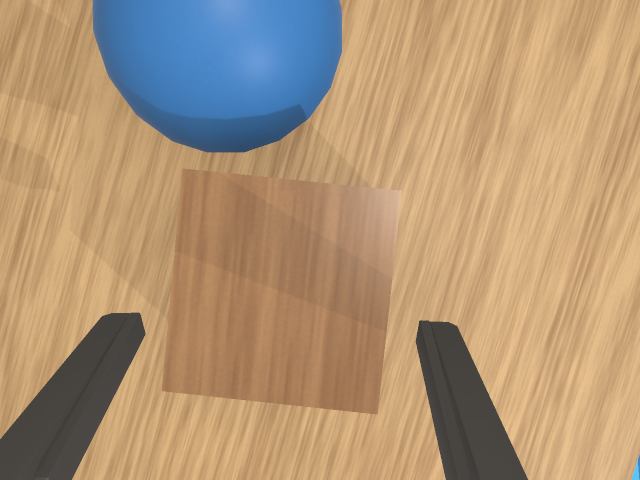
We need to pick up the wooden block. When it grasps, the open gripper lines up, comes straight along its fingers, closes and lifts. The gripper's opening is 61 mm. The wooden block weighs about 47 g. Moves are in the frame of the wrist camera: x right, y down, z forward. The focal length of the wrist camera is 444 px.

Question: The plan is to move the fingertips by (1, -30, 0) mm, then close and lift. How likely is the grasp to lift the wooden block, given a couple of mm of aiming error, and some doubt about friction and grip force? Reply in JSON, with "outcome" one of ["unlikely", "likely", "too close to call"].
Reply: {"outcome": "too close to call"}

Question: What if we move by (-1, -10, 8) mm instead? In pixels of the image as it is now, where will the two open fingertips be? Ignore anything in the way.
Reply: (150, 273) and (403, 280)
